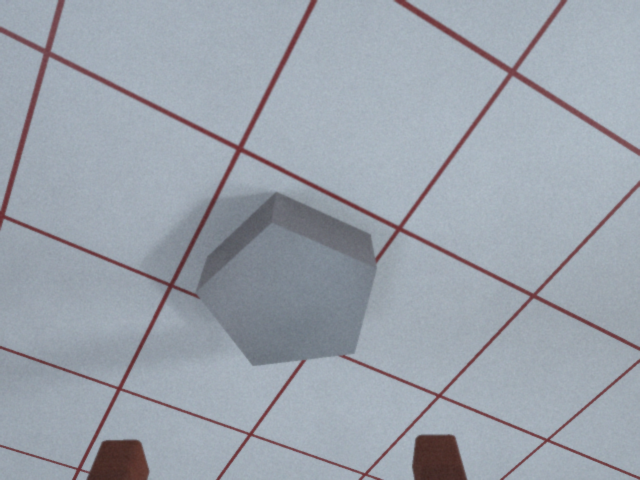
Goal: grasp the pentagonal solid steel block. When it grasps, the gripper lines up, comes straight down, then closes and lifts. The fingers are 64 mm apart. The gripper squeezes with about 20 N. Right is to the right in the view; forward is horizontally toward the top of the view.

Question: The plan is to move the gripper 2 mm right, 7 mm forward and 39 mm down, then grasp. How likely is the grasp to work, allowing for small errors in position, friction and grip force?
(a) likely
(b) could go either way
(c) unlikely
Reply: a

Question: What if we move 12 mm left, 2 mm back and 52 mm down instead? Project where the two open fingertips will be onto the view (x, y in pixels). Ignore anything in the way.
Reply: (152, 321) and (348, 318)

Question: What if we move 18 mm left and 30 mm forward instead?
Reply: (34, 365) and (339, 360)

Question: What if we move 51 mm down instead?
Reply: (189, 319) and (387, 316)
